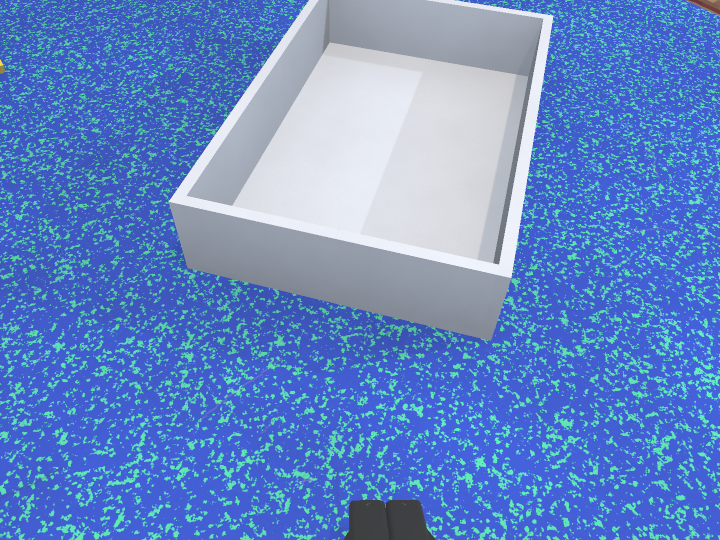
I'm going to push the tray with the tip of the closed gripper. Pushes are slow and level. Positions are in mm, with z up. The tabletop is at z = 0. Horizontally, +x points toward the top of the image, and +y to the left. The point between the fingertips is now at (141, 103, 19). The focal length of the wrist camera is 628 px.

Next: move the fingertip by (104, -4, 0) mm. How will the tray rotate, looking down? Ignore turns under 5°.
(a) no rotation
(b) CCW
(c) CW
a

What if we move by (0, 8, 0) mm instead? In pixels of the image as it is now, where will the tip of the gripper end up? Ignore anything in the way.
(349, 515)

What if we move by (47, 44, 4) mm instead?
(219, 337)
